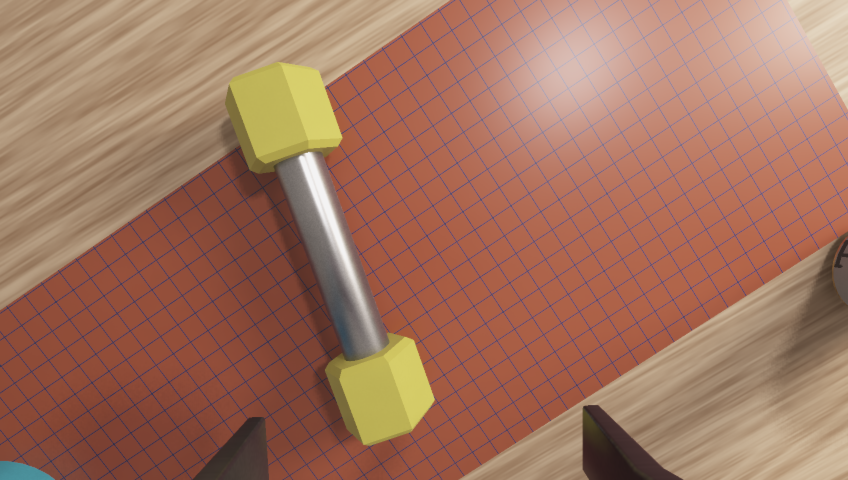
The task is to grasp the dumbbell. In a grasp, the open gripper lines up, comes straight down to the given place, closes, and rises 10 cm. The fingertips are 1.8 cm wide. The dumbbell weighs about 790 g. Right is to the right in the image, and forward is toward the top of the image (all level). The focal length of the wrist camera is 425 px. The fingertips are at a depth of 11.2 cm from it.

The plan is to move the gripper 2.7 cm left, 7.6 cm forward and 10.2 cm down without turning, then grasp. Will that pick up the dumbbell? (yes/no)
no

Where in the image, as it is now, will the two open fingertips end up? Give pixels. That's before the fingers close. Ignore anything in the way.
(279, 179) and (450, 174)

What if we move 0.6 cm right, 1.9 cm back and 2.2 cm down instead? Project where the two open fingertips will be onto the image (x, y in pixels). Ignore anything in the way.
(312, 467) and (572, 457)

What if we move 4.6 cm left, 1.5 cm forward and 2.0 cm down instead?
(137, 366) and (409, 357)

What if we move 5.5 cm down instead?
(317, 367) and (528, 360)
